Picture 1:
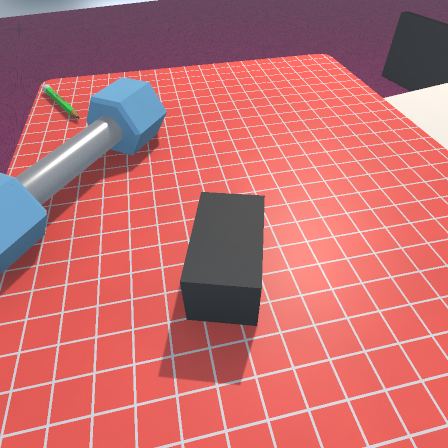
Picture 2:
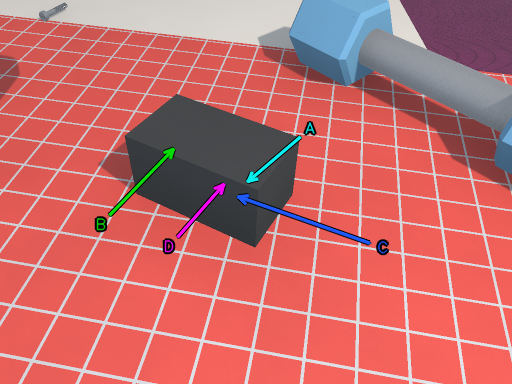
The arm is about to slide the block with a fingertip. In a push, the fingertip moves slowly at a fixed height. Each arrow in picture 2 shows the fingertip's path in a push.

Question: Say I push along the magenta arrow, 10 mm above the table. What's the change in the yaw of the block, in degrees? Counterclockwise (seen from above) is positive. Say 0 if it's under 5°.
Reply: 26
